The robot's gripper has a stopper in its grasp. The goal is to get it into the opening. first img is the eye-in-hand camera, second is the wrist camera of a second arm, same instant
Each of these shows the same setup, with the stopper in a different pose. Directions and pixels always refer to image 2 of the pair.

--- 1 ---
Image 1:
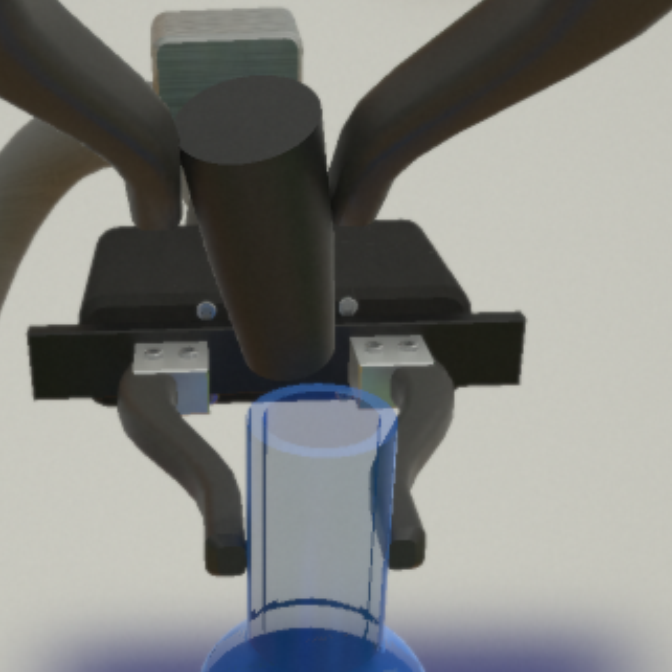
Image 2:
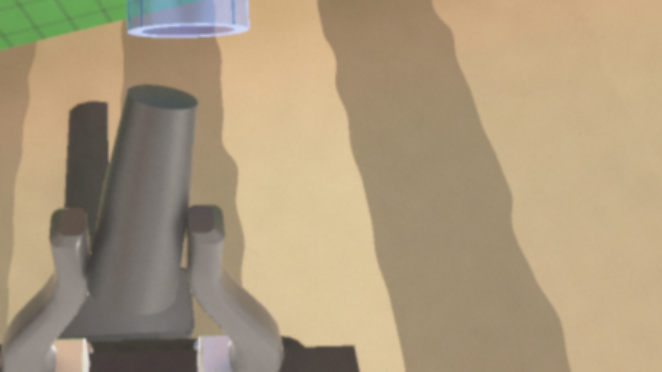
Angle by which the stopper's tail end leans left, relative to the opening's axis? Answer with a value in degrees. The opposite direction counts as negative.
11

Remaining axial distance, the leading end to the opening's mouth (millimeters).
12.8 mm

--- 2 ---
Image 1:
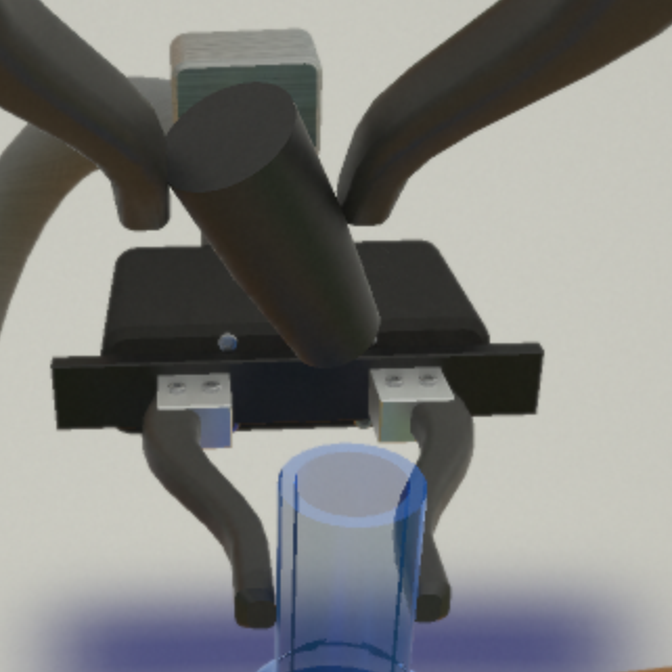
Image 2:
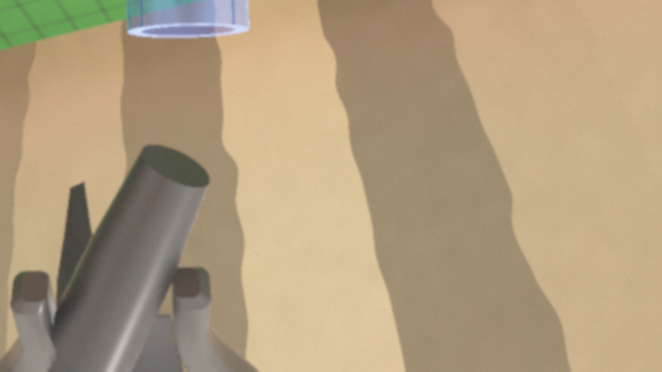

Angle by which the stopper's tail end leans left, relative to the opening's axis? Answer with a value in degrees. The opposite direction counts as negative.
25

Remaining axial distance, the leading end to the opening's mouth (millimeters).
25.7 mm
